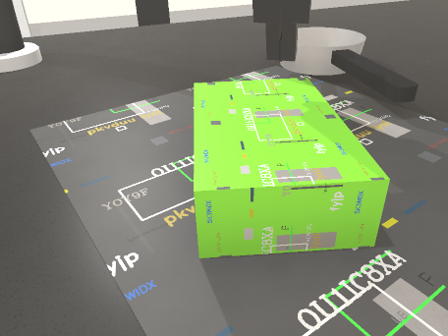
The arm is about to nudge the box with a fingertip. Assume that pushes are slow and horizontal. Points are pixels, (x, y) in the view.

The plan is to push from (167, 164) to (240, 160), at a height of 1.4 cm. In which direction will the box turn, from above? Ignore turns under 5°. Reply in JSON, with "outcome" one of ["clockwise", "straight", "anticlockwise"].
{"outcome": "straight"}
